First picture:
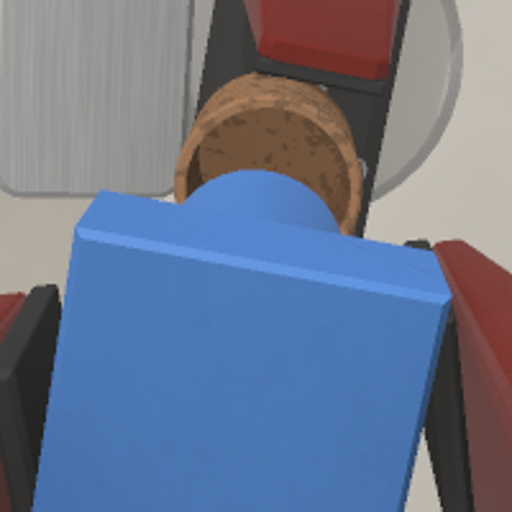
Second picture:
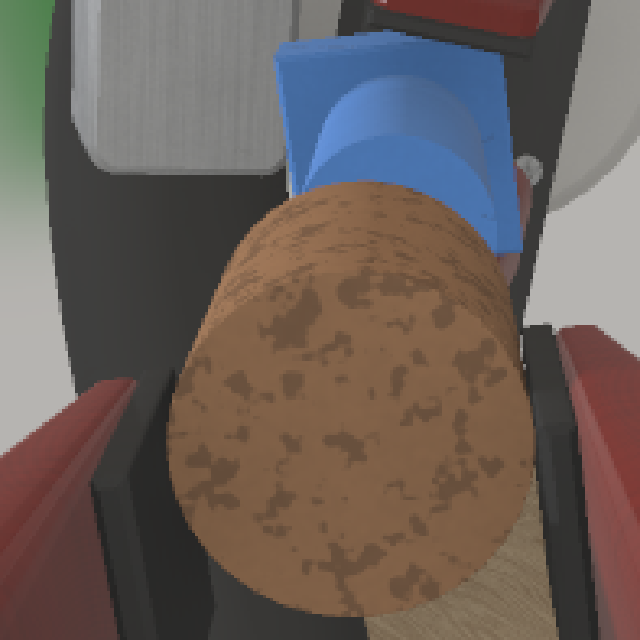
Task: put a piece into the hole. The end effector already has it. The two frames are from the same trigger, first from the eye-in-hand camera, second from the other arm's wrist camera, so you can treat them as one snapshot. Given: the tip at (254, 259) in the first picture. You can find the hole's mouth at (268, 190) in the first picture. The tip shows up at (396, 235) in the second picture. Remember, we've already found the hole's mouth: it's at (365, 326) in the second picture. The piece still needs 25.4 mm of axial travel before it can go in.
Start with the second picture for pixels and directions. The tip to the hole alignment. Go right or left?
Left
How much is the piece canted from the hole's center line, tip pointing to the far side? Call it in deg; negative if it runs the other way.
0
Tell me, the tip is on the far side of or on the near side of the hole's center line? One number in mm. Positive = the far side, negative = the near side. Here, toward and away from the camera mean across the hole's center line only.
-1
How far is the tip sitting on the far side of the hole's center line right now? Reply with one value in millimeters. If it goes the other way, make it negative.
-1
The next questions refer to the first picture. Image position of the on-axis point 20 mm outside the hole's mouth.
(264, 228)
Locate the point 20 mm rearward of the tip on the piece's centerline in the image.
(247, 316)
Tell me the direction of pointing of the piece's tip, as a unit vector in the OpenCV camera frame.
[-0.06, -0.27, 0.96]
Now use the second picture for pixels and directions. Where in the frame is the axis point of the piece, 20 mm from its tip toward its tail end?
(398, 188)
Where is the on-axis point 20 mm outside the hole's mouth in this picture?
(372, 259)
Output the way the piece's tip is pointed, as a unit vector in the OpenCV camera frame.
[0.06, 0.30, -0.95]
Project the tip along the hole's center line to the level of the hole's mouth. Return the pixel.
(391, 316)
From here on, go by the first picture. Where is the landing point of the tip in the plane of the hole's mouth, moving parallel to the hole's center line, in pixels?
(261, 206)
